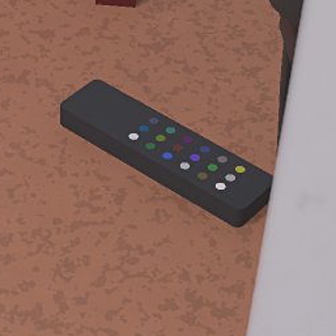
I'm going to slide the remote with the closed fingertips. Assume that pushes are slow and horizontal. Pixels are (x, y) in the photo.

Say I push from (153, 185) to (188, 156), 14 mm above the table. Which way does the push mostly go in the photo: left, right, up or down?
right

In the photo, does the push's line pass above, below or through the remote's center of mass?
Below it

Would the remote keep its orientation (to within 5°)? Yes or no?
No
